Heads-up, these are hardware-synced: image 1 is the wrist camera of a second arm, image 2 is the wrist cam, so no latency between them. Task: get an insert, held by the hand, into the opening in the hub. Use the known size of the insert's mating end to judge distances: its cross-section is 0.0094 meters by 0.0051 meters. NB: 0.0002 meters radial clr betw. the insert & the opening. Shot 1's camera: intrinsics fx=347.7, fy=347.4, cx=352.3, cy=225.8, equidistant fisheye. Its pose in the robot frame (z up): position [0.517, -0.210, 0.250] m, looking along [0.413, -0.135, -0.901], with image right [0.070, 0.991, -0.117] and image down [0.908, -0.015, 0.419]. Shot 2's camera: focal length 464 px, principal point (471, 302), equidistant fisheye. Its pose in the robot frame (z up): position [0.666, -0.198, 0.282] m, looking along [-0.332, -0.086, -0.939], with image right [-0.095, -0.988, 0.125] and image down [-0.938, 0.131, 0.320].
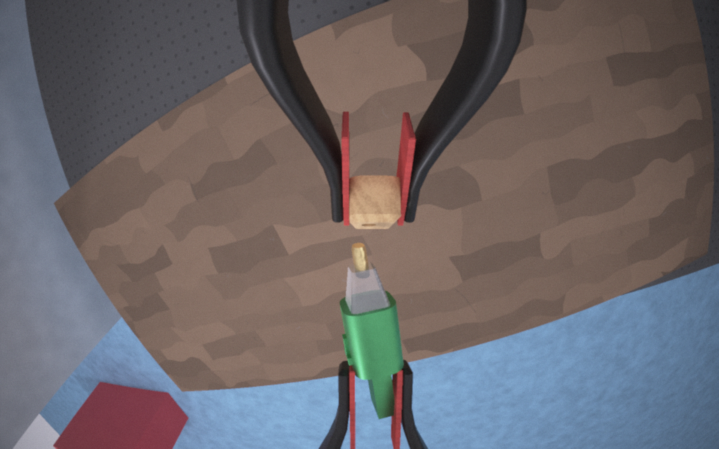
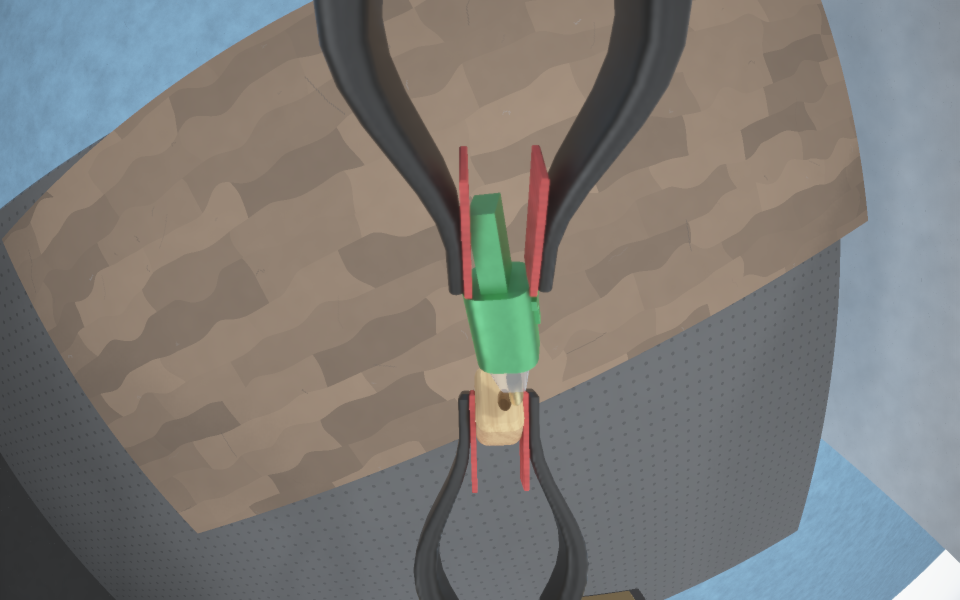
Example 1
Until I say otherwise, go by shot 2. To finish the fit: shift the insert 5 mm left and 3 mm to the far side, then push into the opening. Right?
No. Tilt the insert's back end 12° right and 15° to the near side, pivoting on its tip. Roll it 9° counterclockwise, as seen from its back end. Then make that move, and push it straight in.
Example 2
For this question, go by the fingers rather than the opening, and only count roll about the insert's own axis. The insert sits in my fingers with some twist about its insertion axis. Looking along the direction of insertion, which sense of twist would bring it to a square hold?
Counterclockwise
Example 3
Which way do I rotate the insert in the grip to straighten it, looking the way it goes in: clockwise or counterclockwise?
counterclockwise
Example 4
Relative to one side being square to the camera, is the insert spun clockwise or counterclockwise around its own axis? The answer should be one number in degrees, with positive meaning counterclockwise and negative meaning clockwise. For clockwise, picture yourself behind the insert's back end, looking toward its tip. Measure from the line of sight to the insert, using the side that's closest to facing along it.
-12
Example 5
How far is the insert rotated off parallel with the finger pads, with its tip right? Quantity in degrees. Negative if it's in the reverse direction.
9
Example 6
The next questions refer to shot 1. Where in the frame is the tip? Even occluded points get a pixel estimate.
(358, 245)
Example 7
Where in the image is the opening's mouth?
(368, 225)
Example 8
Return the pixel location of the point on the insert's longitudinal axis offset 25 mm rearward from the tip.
(367, 307)
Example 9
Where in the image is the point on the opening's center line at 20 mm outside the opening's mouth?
(368, 278)
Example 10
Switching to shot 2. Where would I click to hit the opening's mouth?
(504, 399)
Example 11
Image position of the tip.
(517, 398)
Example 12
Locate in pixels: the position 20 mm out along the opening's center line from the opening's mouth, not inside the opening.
(506, 373)
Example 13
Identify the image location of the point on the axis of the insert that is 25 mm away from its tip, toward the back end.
(508, 346)
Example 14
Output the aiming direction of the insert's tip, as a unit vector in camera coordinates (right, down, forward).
[0.18, 0.82, 0.54]
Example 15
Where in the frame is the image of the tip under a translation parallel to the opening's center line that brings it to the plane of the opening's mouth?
(515, 407)
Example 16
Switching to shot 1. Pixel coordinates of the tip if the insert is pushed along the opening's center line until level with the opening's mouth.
(358, 223)
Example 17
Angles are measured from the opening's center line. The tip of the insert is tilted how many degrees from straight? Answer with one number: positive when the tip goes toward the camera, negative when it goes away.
+17°
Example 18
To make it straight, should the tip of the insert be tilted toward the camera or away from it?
The tip should be tilted 17° away from the camera.
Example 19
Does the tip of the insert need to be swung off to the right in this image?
Yes.
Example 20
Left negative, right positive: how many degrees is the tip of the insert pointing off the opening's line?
-8°
